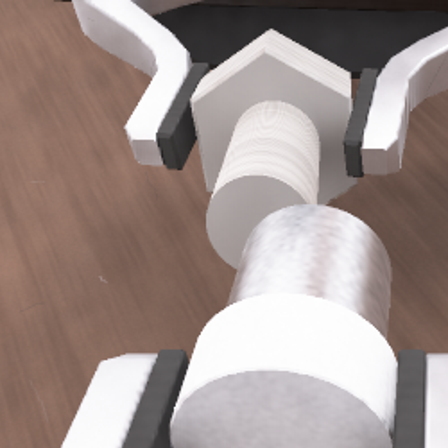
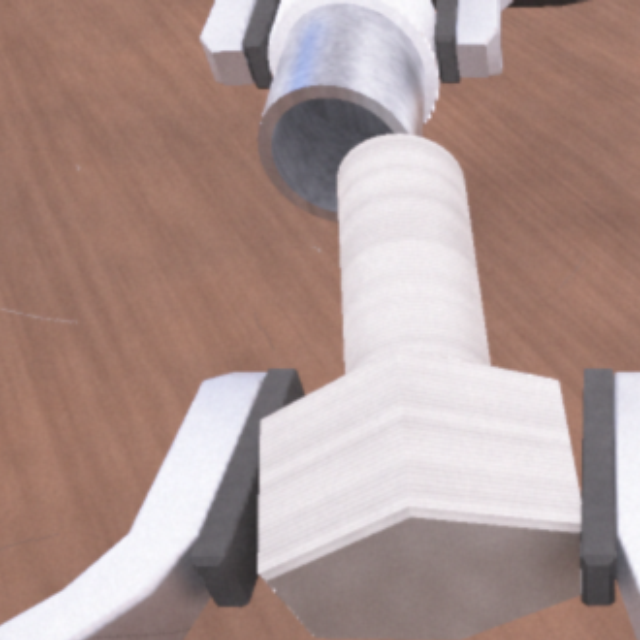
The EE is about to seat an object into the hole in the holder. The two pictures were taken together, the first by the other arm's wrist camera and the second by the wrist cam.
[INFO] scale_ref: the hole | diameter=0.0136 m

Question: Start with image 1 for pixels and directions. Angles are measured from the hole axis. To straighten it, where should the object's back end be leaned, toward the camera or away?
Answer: It should be leaned toward the camera.
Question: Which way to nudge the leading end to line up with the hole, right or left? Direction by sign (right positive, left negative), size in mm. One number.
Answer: 7.1
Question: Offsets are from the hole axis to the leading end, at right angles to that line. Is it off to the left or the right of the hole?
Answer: left
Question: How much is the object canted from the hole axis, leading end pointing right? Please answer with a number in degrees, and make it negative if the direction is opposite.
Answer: 3
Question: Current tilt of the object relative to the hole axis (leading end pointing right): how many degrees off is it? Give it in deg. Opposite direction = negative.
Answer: 3
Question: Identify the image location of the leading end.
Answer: [261, 227]
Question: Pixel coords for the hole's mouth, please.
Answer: [317, 271]
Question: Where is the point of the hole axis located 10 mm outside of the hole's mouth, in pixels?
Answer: [326, 222]
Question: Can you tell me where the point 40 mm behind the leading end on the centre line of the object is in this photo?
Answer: [281, 124]
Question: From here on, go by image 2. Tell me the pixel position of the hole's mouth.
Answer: [339, 159]
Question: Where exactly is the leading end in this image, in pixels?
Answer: [402, 185]
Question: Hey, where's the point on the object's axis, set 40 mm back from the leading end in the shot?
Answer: [435, 550]
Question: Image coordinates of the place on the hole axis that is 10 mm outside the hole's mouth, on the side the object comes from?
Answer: [328, 217]
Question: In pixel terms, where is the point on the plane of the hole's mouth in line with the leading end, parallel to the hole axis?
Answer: [406, 146]
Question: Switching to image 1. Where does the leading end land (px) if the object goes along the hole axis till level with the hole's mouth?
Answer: [251, 261]
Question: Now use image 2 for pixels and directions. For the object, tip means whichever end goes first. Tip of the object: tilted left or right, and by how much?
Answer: Left by 8°
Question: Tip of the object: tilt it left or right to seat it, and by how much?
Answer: Right by 8°
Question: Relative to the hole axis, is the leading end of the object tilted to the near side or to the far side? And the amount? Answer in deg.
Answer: Near side, 6 degrees
